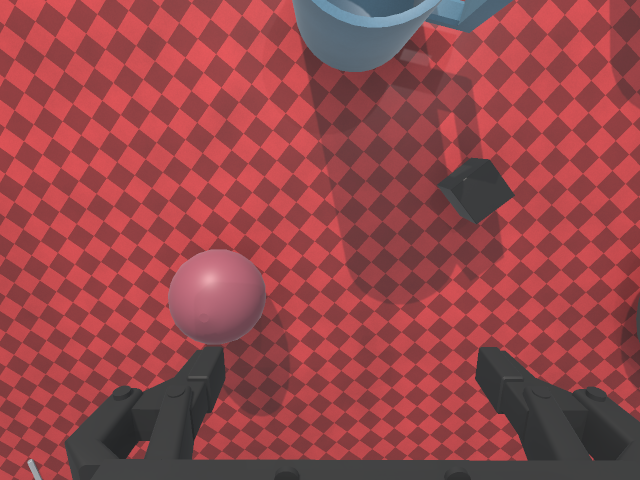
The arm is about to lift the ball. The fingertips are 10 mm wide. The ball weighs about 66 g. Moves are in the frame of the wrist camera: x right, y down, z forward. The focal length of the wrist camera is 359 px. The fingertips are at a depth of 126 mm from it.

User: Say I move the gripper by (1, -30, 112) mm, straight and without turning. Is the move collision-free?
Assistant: No.

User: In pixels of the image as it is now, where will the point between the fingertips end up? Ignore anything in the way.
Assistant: (336, 259)

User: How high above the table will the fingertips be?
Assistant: 16 mm

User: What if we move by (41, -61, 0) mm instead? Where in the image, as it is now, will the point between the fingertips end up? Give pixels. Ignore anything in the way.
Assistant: (468, 190)

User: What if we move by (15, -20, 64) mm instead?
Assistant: (368, 283)

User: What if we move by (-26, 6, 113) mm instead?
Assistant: (297, 313)
